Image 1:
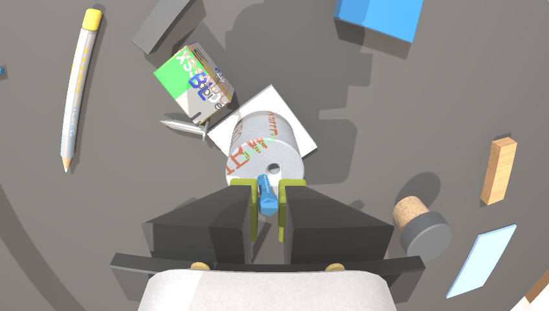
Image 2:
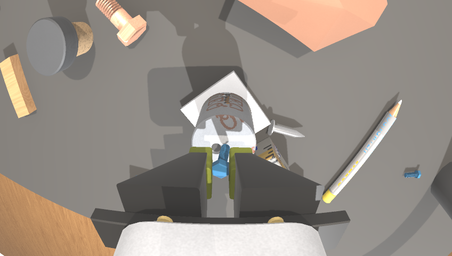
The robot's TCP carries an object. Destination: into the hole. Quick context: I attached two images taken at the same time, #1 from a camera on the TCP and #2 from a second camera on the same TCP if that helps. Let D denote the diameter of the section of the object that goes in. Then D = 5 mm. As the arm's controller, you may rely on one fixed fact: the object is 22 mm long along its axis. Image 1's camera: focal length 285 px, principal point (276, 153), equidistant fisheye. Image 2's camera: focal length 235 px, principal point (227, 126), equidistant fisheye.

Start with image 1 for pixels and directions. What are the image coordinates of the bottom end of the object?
(262, 178)

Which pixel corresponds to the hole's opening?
(274, 170)

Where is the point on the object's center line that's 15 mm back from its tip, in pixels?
(266, 198)

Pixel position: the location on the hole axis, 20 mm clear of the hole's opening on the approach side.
(277, 196)

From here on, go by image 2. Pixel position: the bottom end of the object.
(225, 147)

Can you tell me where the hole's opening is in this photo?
(216, 148)

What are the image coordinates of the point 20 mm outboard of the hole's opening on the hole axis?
(213, 170)

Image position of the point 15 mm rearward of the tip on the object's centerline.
(221, 163)

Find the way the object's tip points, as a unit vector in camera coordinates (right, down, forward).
[0.11, -0.44, 0.89]

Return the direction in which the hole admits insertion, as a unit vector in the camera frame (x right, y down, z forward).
[0.03, -0.44, 0.90]

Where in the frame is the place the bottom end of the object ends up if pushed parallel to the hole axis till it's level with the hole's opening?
(225, 145)

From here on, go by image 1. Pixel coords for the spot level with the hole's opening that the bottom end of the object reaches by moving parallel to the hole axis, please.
(262, 175)

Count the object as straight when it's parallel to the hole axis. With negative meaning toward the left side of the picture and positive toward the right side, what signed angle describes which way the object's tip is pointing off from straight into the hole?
-5°

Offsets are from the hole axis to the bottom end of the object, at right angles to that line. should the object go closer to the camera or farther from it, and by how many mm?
closer to the camera, 2.0 mm

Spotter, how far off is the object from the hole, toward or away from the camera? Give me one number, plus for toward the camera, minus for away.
-2.0 mm

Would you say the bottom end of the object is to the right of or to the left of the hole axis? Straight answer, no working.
left

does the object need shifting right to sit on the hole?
yes

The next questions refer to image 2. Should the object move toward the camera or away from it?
away

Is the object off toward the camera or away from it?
toward
